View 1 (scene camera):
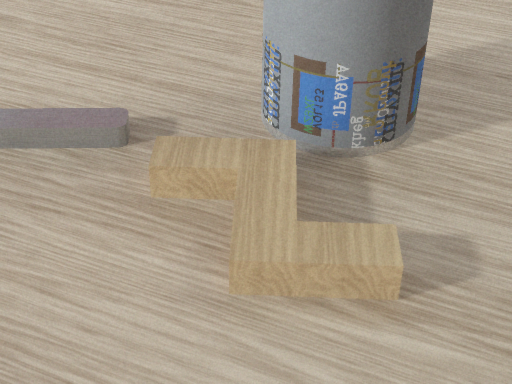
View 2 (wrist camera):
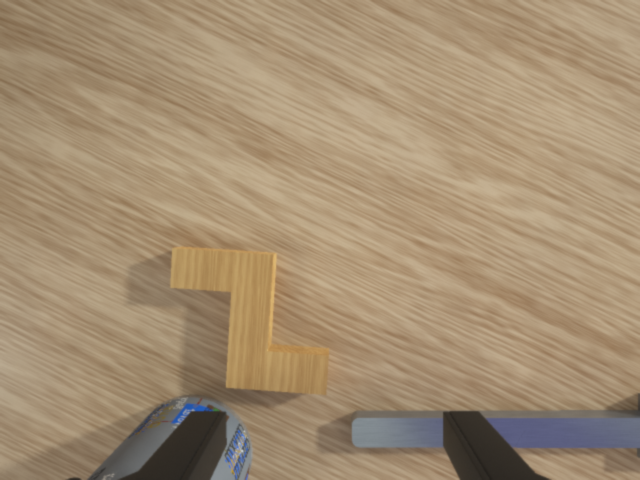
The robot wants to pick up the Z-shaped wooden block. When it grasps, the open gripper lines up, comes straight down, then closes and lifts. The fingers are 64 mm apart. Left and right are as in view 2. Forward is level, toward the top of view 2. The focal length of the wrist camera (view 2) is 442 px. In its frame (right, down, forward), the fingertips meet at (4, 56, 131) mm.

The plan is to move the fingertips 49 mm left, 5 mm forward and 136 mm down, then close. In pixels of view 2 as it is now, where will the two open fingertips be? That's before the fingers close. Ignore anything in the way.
(198, 315) and (304, 314)

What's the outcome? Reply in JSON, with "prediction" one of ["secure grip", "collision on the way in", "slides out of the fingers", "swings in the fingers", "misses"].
{"prediction": "secure grip"}
